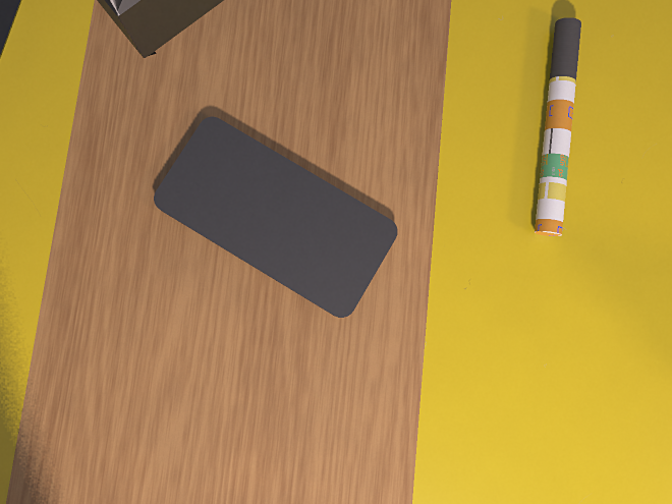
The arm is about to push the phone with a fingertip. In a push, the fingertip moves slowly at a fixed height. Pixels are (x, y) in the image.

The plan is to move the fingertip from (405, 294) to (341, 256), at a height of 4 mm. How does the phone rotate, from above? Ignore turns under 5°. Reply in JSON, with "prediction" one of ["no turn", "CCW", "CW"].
{"prediction": "no turn"}
